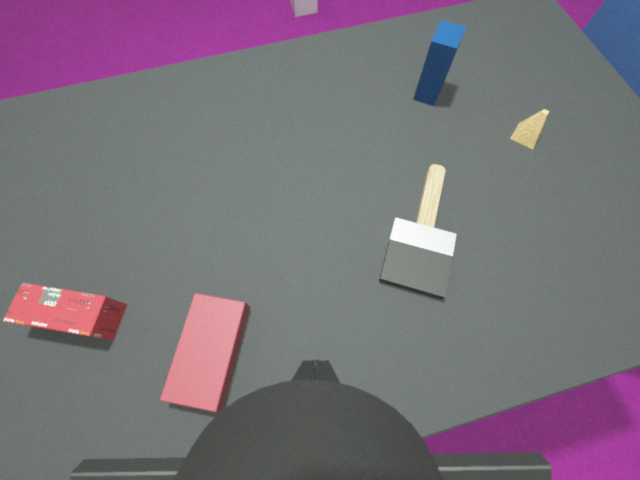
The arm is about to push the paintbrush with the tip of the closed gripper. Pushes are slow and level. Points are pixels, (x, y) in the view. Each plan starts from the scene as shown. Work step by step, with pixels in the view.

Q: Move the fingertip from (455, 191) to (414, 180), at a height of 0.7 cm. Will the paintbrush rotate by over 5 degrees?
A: Center of mass: (421, 237)
Looking along the push, its line passes 6.8 cm right of the center of mass.
Pushing on the right turns it counterclockwise.
Answer: Yes

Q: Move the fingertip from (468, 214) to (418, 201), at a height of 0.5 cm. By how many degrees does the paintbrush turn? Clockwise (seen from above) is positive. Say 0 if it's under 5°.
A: Center of mass: (421, 237)
Looking along the push, its line passes 4.4 cm right of the center of mass.
Pushing on the right turns it counterclockwise.
Answer: -21

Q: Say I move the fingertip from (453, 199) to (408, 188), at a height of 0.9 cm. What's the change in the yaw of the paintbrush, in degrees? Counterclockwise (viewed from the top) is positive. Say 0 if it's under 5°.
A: Center of mass: (421, 237)
Looking along the push, its line passes 5.5 cm right of the center of mass.
Pushing on the right turns it counterclockwise.
Answer: 28

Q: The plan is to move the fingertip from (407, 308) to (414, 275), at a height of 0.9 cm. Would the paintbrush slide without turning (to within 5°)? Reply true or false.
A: Center of mass: (421, 237)
The line of the push goes through the center of mass.
That leaves almost no lever to turn it.
Answer: true

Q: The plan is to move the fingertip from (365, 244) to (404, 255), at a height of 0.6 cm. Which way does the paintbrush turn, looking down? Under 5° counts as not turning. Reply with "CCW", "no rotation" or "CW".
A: Center of mass: (421, 237)
Looking along the push, its line passes 2.5 cm right of the center of mass.
Pushing on the right turns it counterclockwise.
Answer: CCW

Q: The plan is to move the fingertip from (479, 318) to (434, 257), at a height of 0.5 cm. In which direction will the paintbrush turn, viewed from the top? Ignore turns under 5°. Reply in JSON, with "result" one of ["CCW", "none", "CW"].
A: Center of mass: (421, 237)
Looking along the push, its line passes 0.1 cm left of the center of mass.
The fingertip meets that side 44° from head-on, so it slides along it, and the force ends up left of the center of mass.
That turns it clockwise.
Answer: {"result": "CW"}
